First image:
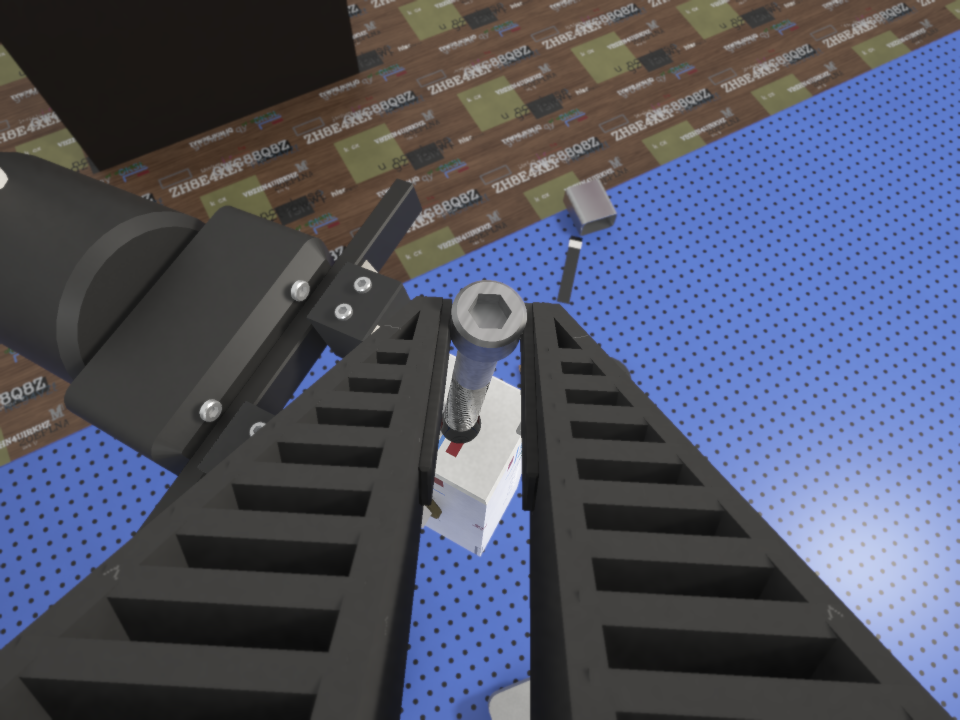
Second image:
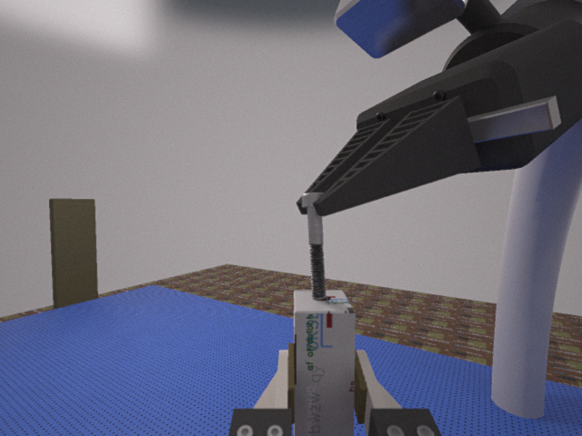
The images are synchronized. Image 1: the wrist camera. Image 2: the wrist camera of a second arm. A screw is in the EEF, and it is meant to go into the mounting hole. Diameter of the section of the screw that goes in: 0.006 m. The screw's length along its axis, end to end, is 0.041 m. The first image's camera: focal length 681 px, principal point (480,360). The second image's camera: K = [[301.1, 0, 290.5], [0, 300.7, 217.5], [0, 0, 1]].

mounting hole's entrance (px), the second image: (321,298)
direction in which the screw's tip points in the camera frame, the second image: [0.05, 1.00, -0.02]

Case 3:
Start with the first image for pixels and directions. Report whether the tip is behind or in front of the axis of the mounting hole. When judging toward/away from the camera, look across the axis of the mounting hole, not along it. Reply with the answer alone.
behind
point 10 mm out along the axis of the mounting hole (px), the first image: (459,405)
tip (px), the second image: (318,297)
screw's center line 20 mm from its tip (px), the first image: (472,374)

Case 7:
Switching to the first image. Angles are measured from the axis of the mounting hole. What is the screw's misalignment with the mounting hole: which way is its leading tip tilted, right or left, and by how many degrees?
Left, 5.6 degrees
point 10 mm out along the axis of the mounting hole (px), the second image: (321,273)
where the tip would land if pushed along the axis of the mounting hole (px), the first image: (460,416)
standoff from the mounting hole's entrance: 0 mm
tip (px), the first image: (460,416)
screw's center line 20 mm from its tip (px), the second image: (316,246)
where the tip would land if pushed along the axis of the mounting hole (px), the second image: (318,298)

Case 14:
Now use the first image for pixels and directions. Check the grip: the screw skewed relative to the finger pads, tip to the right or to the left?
left
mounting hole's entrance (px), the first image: (460,423)
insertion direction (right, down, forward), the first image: [-0.01, 0.39, 0.92]

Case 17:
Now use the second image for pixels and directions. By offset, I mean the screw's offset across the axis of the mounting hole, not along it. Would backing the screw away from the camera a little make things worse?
No

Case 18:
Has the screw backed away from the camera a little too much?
No
